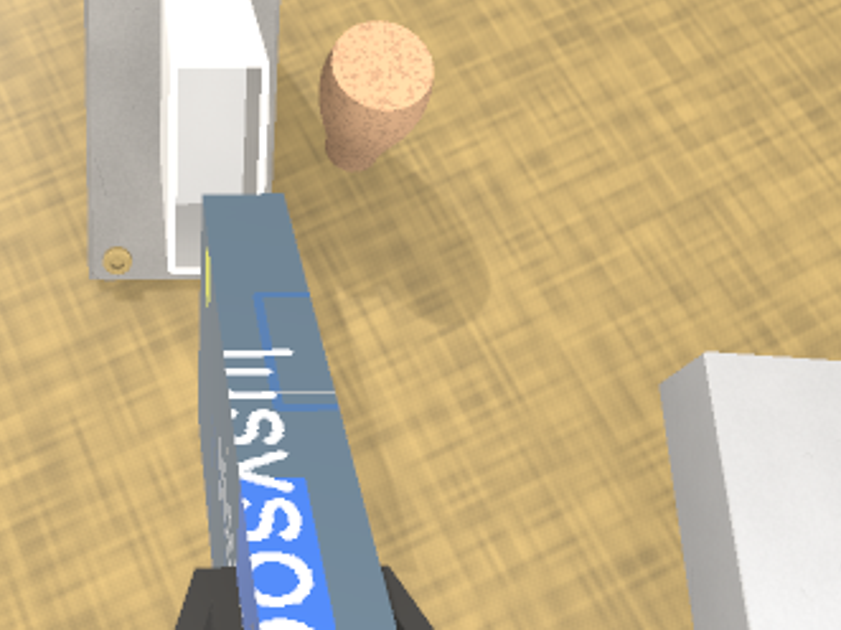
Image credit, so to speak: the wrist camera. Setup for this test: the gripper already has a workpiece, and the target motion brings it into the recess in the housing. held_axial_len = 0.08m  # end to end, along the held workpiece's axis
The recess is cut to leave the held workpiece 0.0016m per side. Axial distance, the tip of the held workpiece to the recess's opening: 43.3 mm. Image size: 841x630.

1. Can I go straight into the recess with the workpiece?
Yes. It's lined up and straight, so push it straight in.
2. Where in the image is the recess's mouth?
(217, 170)
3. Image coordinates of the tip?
(238, 305)
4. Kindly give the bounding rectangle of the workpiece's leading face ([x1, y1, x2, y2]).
[197, 192, 283, 410]
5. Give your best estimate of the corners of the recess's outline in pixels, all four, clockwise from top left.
(177, 67), (262, 66), (254, 267), (175, 267)
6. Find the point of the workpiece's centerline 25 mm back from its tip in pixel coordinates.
(257, 420)
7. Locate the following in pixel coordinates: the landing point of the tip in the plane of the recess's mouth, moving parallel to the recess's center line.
(216, 165)
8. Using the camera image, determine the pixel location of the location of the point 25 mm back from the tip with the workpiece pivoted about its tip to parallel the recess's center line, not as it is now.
(257, 420)
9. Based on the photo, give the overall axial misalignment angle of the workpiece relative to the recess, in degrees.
0
